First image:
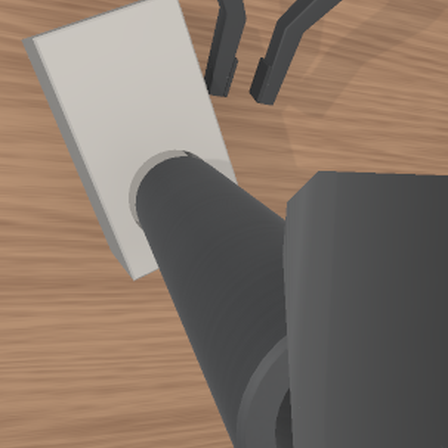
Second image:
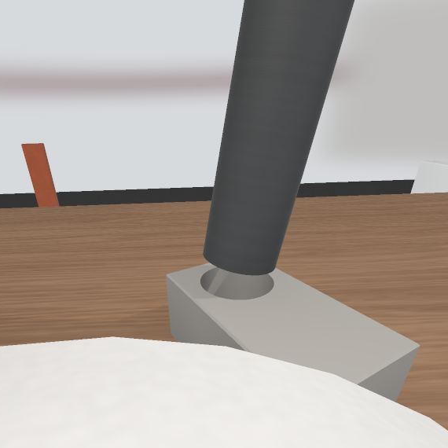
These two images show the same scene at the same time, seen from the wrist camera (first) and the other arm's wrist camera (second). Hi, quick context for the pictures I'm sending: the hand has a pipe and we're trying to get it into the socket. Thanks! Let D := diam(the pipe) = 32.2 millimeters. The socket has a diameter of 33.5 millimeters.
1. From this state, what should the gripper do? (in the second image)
Tilt the pipe's tail end 9° to the left, pivoting on its tip. Move the pipe 1 mm to the left. Then slide it straight in.
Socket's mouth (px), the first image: (174, 195)
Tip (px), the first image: (182, 202)
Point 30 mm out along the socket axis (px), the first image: (203, 215)
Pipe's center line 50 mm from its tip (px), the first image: (213, 241)
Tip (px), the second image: (238, 258)
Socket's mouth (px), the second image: (236, 280)
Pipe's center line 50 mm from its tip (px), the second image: (267, 132)
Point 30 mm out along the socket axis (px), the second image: (239, 216)
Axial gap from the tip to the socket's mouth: 11 mm
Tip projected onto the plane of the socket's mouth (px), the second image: (237, 280)
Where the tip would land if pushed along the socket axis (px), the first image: (172, 195)
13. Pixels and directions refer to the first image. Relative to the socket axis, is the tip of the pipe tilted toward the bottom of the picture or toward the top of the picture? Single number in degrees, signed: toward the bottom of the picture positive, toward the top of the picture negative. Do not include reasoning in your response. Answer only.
+1
